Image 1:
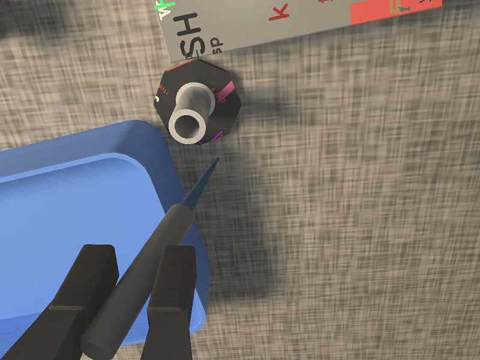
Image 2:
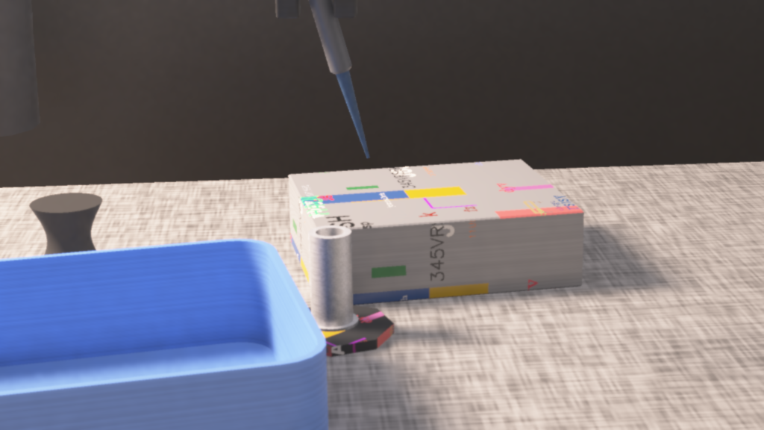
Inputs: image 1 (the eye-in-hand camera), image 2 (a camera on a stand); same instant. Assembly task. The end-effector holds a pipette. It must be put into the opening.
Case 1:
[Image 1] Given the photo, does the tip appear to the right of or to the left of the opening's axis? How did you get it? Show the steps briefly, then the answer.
Tip at x=218, y=158, opening at x=187, y=127
Gap along the axis ≈ 29.3 mm
Pushed straight in, it lands at x=221, y=129
Its miss has a component of 34.3 px to the right
Scale that way ≈ 2.29 px/mm
Offset = 34.3 / 2.29 = 15.0 mm
So: right

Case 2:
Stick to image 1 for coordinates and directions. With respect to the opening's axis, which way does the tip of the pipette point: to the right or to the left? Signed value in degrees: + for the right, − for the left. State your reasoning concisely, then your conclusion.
Tip at x=218, y=158
50 mm back along its center line: x=162, y=245
If it were straight, that would be at x=208, y=239
The difference has a component of 43.5 px to the left
At about 3.72 px/mm, that's 43.5 / 3.72 = 11.7 mm
Its back end leans asin(11.7 / 50) = 14° that way, so its tip points to the right
So: 14

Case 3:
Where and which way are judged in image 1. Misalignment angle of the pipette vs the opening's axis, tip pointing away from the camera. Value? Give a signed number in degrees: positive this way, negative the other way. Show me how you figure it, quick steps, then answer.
Tip at x=218, y=158
50 mm back along its center line: x=162, y=245
If it were straight, that would be at x=208, y=239
The difference has a component of 19.3 px further from the camera
At about 2.94 px/mm, that's 19.3 / 2.94 = 6.6 mm
Its back end leans asin(6.6 / 50) = 8° that way, so its tip points nearer to the camera
So: -8

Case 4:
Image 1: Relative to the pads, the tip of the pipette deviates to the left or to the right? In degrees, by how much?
right, 15°
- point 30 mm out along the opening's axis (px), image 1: x=177, y=156
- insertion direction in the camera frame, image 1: [0.01, -0.48, 0.88]
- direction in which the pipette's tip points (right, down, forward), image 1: [0.26, -0.52, 0.81]
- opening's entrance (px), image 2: x=329, y=231
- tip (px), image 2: x=368, y=157
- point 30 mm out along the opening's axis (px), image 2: x=327, y=155
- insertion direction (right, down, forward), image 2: [0.01, 0.96, 0.28]
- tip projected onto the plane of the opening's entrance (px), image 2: x=369, y=232

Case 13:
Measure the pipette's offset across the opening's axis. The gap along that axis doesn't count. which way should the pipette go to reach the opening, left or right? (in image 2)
left

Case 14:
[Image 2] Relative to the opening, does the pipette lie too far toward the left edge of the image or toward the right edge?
It lies too far toward the right edge.
